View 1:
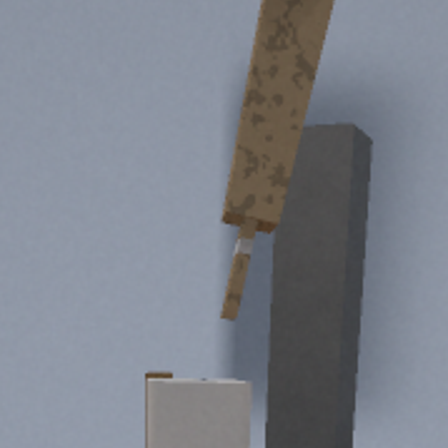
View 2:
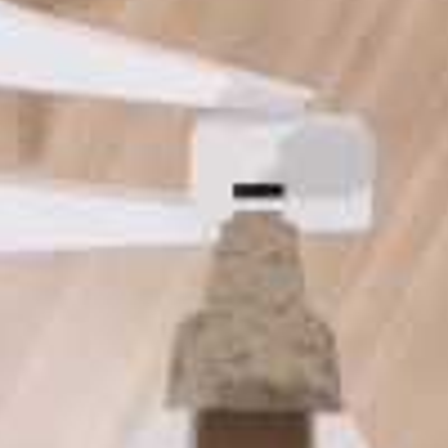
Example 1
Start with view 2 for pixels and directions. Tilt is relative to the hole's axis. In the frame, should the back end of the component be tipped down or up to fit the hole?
up
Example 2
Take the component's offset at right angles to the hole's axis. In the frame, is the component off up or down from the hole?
down
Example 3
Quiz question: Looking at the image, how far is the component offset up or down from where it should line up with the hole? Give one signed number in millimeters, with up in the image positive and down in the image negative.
-2.4 mm
